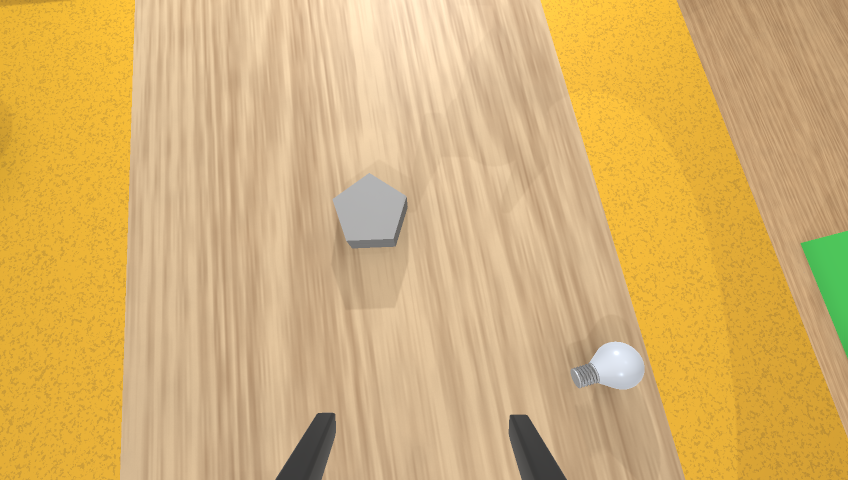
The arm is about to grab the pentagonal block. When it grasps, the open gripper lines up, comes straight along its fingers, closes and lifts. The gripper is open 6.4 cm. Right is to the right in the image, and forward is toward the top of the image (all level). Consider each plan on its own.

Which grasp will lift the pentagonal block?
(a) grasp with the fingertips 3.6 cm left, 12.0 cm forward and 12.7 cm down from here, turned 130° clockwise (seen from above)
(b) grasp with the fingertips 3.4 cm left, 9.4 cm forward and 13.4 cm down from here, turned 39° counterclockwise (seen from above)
(a)

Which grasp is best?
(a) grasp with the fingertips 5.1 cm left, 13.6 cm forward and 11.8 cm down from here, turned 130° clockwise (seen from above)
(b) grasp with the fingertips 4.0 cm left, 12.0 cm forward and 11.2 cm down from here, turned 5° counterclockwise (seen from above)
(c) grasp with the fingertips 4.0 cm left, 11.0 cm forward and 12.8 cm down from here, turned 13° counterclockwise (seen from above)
(c)

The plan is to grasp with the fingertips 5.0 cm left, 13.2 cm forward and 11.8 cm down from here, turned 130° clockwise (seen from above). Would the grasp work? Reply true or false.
false

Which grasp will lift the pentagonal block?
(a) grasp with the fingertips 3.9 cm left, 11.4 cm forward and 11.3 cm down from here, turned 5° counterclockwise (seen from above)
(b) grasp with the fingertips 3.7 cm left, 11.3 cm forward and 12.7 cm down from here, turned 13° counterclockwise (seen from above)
(b)

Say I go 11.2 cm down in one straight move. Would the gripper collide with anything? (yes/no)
no

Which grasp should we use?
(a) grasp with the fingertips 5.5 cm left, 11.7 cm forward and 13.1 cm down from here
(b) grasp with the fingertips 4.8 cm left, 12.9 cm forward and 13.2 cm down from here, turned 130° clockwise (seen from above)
(b)

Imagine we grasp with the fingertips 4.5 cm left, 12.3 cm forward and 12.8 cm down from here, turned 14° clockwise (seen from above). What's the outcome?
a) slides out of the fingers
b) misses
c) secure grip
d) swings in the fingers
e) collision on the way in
c

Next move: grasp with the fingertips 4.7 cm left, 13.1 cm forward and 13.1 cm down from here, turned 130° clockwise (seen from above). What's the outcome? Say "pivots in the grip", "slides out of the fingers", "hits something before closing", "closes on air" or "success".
success
